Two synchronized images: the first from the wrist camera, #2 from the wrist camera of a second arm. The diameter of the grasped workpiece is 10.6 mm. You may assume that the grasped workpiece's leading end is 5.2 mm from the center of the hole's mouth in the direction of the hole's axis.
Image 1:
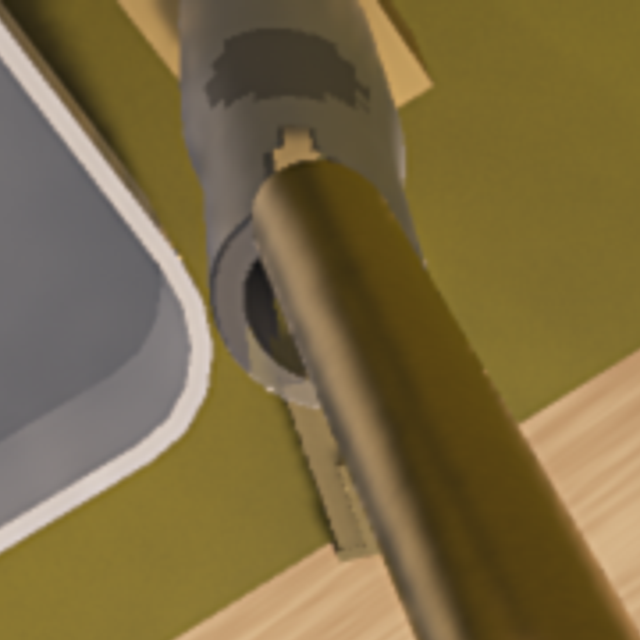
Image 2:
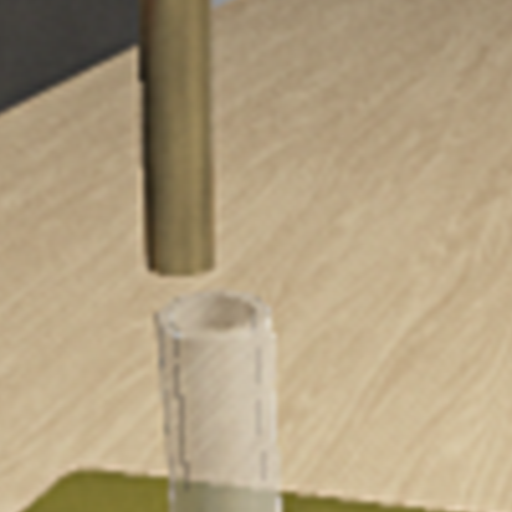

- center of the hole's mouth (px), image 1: [326, 310]
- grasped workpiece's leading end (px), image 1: [325, 231]
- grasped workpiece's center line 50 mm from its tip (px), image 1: [445, 474]
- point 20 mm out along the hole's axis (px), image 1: [342, 401]
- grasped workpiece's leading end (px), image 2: [179, 265]
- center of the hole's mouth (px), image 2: [213, 312]
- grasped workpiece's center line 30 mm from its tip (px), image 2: [175, 64]
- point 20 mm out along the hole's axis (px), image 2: [205, 185]
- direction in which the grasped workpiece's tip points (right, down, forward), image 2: [0.01, 0.88, 0.48]
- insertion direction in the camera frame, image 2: [0.06, 0.84, 0.54]
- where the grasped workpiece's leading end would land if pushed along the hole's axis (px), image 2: [182, 296]
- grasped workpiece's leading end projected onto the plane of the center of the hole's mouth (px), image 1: [321, 210]
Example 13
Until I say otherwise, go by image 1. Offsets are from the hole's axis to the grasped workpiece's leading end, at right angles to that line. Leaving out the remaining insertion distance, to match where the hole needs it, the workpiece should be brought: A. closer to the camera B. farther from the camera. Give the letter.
B
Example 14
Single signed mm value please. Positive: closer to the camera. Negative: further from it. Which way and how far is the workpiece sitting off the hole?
7.8
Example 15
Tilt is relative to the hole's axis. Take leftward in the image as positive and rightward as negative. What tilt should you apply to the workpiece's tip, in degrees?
-5°
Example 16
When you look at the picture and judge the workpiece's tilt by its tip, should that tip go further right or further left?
The tip should go further right.
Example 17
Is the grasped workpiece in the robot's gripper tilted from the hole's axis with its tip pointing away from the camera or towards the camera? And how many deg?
away, 1°
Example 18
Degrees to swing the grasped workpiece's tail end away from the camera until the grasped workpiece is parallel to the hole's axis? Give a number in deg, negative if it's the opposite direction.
1
